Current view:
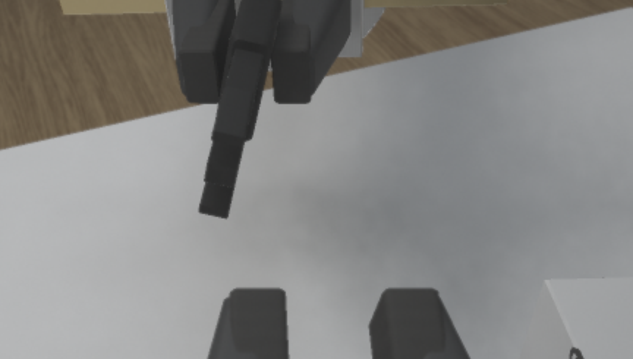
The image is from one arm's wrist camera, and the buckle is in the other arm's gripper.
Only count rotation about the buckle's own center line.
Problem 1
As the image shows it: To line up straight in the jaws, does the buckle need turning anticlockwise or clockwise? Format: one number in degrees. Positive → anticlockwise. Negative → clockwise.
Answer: 15
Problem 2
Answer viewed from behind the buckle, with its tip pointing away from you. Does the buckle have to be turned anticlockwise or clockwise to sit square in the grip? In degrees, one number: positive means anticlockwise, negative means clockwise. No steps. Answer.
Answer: -15
